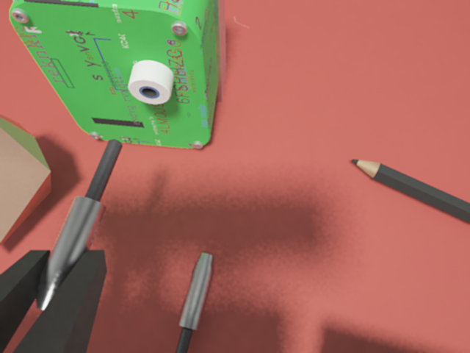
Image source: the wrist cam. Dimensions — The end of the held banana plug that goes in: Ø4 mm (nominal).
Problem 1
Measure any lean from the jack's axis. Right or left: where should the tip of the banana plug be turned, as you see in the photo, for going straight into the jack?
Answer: left

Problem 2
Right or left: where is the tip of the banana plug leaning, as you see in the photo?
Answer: right

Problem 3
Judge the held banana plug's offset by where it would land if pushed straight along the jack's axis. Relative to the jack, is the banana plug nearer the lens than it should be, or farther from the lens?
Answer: Nearer

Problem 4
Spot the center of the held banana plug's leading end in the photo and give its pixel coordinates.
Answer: (116, 141)

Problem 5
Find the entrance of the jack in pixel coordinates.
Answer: (149, 92)

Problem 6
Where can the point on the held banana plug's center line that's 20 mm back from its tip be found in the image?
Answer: (87, 210)

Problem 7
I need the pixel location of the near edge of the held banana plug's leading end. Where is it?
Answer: (116, 139)

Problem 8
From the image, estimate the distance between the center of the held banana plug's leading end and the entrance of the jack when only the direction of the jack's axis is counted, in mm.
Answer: 23.0

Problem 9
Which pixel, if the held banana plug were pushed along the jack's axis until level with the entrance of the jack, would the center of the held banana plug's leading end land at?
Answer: (133, 73)
